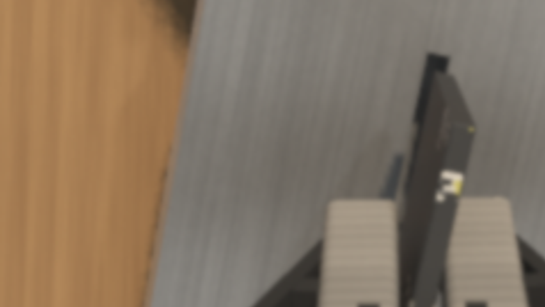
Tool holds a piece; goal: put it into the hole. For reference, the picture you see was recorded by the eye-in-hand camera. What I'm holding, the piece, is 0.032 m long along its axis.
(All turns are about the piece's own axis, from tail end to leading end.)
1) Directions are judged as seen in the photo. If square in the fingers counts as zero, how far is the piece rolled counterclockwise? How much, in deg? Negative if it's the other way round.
-13
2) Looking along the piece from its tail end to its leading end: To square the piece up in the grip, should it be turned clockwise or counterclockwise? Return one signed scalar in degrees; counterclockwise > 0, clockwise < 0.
13
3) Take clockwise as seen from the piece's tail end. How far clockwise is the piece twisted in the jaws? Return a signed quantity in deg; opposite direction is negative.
13
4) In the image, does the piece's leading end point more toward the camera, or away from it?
Away
